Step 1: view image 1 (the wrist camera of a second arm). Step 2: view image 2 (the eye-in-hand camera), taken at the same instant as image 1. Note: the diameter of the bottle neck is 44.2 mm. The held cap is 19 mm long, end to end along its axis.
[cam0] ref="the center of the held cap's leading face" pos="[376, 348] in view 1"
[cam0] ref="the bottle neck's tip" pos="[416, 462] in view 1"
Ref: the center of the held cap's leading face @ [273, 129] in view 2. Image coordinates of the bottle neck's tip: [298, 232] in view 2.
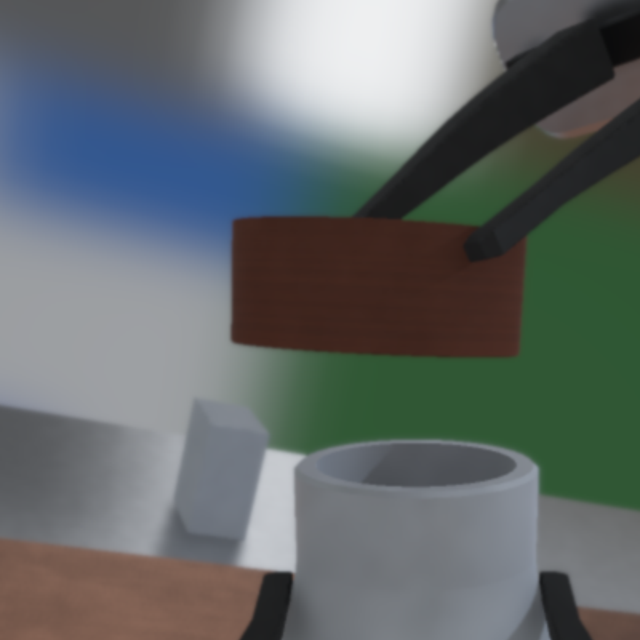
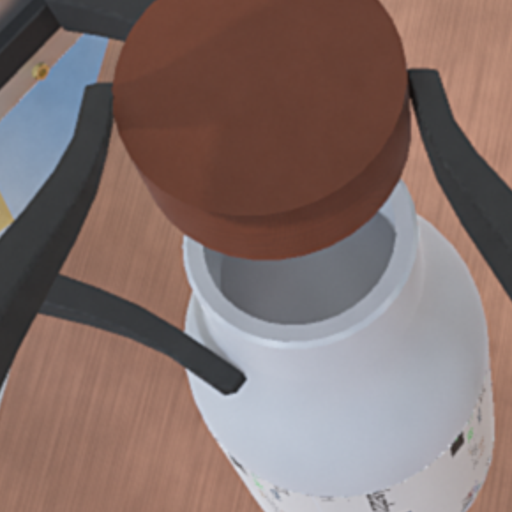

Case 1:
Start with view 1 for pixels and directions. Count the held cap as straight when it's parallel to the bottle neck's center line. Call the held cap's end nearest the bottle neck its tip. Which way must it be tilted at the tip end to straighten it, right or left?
right
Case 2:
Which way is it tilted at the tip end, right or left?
left
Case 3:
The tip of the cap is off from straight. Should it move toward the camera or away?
away
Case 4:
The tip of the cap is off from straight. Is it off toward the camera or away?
toward
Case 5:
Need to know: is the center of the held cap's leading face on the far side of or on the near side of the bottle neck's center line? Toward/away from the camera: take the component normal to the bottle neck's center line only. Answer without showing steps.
Near side
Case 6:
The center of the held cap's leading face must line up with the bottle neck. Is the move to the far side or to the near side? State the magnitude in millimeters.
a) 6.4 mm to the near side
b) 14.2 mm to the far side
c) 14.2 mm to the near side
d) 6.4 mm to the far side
d
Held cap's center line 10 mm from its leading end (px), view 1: [378, 287]
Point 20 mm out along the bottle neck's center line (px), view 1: [416, 351]
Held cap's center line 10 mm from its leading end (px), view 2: [265, 103]
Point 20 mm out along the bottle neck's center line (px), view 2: [280, 179]
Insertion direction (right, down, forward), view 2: [0.19, 0.59, 0.78]
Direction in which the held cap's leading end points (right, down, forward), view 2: [0.16, 0.53, 0.83]
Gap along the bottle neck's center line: 21.2 mm
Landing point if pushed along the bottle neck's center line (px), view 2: [292, 188]
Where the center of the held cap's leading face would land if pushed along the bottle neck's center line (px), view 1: [377, 471]
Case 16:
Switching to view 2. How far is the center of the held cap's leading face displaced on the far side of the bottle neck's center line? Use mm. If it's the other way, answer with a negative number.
9.2
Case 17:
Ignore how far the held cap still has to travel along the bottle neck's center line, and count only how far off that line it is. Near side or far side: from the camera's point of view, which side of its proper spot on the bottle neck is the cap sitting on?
Far side
